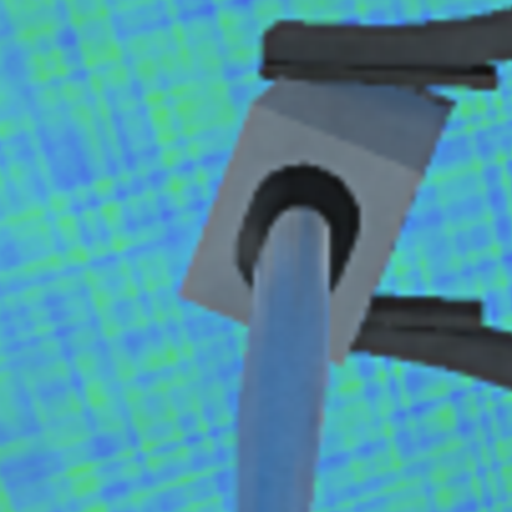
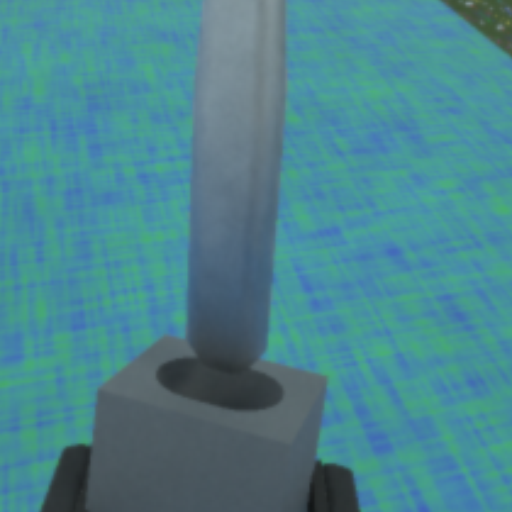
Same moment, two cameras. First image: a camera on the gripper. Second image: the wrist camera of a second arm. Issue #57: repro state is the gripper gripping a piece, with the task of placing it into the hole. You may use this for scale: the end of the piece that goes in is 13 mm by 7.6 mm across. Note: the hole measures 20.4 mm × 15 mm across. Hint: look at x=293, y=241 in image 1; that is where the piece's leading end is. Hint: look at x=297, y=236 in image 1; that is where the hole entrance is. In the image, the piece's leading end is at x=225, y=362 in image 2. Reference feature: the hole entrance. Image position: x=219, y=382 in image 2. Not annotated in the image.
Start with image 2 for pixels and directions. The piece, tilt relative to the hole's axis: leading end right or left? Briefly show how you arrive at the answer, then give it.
Leading end at x=225, y=362
50 mm back along its center line: x=242, y=41
If it were straight, that would be at x=267, y=37
The difference has a component of 23.1 px left
At about 7.27 px/mm, that's 23.1 / 7.27 = 3.2 mm
Its tail end leans asin(3.2 / 50) = 4° that way, so its leading end points right
=> right

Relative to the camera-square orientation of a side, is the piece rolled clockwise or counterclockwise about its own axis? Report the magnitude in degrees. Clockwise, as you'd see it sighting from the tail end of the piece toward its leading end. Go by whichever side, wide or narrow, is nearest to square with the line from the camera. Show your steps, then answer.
Across its leading end, its midline runs from x=202, y=356 to x=248, y=369
Square to the camera, that would run from x=200, y=361 to x=249, y=364
So it's rolled about 21° clockwise
=> clockwise, 21 deg

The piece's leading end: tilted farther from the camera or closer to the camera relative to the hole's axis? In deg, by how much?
farther, 11 deg
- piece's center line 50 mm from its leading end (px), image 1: x=279, y=434
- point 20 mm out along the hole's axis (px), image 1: x=263, y=287
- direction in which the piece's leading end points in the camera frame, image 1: [-0.02, -0.27, 0.96]
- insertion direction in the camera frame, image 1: [0.16, -0.19, 0.97]
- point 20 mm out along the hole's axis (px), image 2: x=235, y=259
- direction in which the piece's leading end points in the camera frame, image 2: [-0.05, 0.93, 0.35]
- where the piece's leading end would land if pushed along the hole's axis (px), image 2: x=222, y=382
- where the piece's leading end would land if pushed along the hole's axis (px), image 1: x=298, y=233

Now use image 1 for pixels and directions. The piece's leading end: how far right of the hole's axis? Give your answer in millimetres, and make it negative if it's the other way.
0.1
